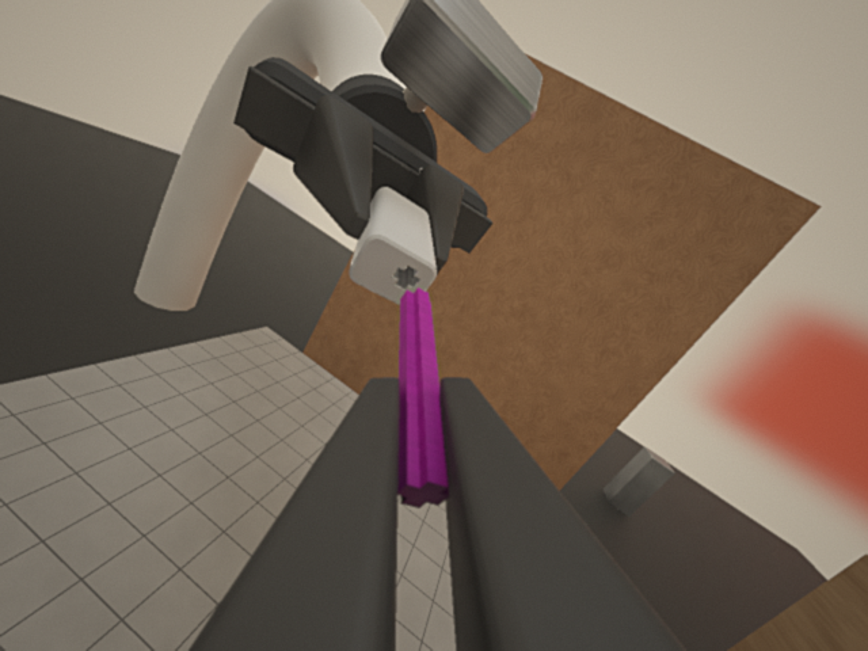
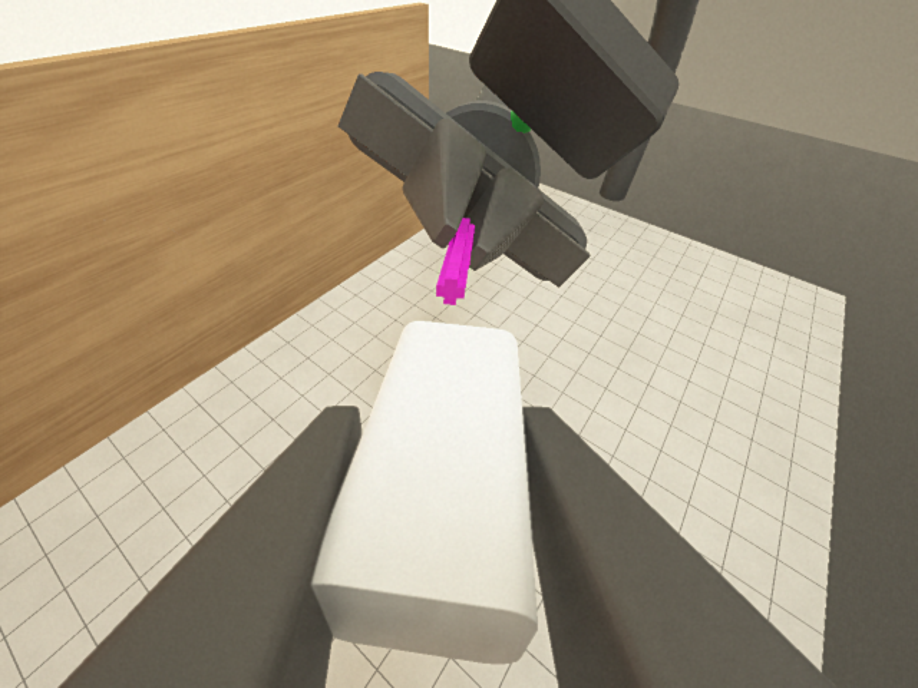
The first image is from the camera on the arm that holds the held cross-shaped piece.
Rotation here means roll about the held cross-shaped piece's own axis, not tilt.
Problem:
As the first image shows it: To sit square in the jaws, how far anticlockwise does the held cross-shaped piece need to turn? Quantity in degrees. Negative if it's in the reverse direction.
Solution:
31
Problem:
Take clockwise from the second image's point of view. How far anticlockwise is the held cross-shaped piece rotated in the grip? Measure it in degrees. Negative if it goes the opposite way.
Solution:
31
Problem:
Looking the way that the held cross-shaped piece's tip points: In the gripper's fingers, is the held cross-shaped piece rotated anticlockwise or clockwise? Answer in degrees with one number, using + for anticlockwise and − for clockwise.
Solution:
-31
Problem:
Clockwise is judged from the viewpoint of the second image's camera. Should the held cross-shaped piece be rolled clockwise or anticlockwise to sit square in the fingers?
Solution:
clockwise
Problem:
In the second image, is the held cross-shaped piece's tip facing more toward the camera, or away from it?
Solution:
toward
